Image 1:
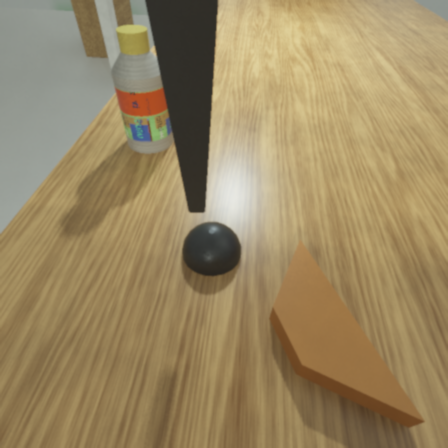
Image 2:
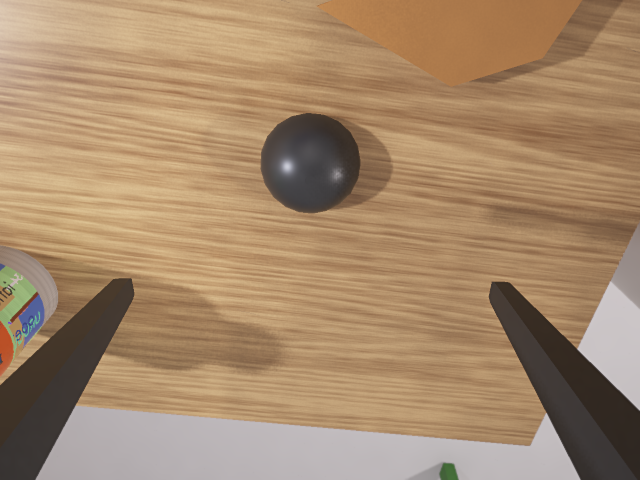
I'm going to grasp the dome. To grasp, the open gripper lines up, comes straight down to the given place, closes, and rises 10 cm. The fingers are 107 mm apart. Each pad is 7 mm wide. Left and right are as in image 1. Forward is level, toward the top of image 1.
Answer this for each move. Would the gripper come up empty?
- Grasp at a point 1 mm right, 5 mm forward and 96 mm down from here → No.
